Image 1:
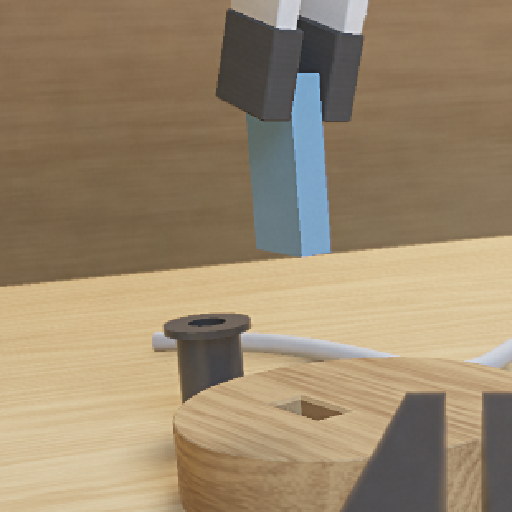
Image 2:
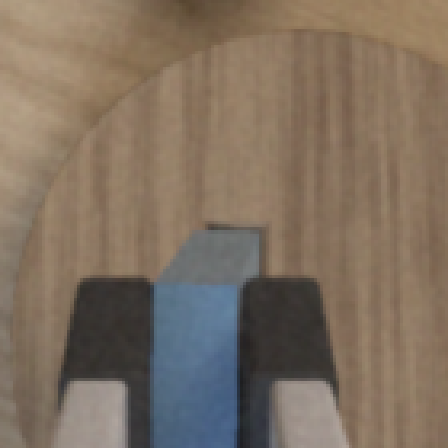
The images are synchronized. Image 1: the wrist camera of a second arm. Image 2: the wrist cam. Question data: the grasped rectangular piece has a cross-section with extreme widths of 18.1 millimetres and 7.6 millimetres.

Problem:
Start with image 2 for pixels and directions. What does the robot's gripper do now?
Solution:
Move the grasped rectangular piece 0.0015 m to the left and 0.0040 m toward the bottom of the picture. Then push it straight in.
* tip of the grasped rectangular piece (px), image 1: (293, 250)
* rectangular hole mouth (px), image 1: (308, 407)
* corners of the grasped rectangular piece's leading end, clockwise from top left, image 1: (256, 249), (284, 244), (330, 252), (302, 257)
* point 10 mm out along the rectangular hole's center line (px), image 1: (305, 364)
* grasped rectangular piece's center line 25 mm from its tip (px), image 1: (284, 137)
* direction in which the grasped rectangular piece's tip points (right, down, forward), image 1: [0.04, 0.97, 0.23]
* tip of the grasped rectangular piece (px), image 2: (226, 314)
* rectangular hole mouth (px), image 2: (234, 298)
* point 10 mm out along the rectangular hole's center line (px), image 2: (229, 312)
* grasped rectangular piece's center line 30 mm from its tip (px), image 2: (202, 371)
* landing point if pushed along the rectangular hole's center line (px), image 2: (245, 268)
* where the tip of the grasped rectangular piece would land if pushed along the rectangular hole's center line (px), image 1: (304, 402)
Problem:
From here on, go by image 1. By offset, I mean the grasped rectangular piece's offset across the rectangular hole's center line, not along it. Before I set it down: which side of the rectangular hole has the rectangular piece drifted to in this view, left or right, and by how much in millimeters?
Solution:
Left, 1.0 millimeters
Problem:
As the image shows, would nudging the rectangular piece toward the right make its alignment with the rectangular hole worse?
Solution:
No
